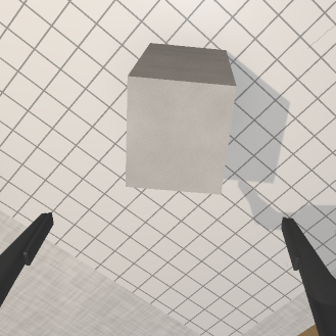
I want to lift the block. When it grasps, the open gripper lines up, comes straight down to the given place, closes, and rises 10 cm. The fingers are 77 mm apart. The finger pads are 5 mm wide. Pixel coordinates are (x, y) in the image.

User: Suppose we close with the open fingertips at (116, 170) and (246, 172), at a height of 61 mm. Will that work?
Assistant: Yes
